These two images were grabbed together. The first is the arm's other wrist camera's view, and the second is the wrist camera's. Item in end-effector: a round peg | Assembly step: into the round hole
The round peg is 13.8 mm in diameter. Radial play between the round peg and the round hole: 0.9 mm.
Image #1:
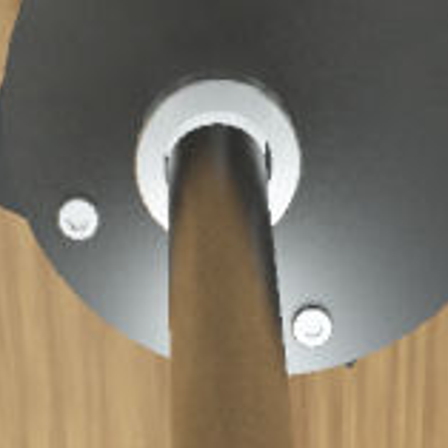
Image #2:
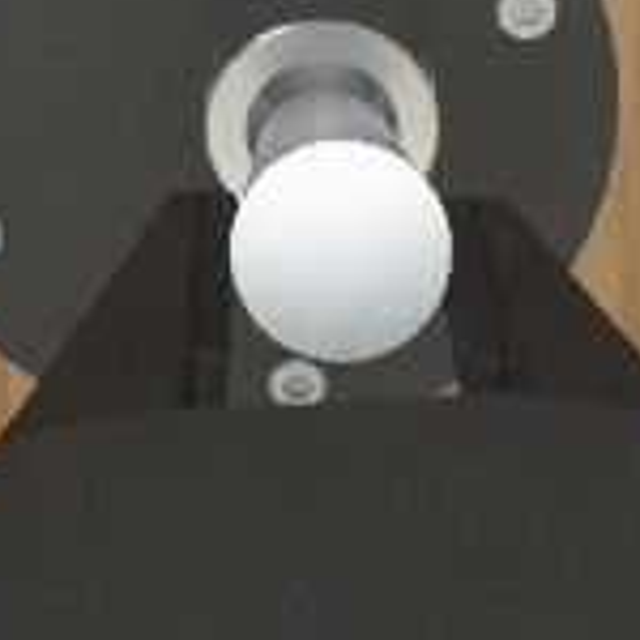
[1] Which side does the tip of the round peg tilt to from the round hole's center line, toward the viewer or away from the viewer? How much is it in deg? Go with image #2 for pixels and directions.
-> 21° away

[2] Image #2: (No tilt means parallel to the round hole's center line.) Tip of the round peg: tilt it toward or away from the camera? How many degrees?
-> Toward, 21°

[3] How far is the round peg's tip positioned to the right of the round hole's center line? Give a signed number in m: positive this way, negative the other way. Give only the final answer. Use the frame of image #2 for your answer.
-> 0.000

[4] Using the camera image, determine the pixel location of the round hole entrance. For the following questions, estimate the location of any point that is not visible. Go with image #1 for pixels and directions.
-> (217, 166)

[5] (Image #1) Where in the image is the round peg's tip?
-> (216, 167)

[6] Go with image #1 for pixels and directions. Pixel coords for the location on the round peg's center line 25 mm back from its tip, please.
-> (222, 273)

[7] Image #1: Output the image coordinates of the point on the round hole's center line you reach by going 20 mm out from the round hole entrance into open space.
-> (220, 195)

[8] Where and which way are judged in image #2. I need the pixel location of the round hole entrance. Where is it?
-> (322, 131)

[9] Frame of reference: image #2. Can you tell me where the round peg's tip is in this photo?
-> (325, 157)

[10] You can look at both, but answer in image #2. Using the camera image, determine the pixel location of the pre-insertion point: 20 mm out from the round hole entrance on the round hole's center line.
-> (325, 221)

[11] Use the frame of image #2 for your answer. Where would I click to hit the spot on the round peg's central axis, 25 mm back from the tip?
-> (329, 179)

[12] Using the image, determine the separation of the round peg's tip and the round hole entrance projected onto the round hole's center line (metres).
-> 0.005

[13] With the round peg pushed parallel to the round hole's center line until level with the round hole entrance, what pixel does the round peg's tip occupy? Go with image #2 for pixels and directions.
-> (324, 138)

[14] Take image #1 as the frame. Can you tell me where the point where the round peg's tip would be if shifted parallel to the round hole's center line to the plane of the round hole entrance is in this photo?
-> (215, 161)

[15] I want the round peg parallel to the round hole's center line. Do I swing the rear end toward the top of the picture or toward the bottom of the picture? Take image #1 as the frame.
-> up

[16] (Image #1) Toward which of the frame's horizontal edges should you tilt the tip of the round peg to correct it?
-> Toward the bottom edge
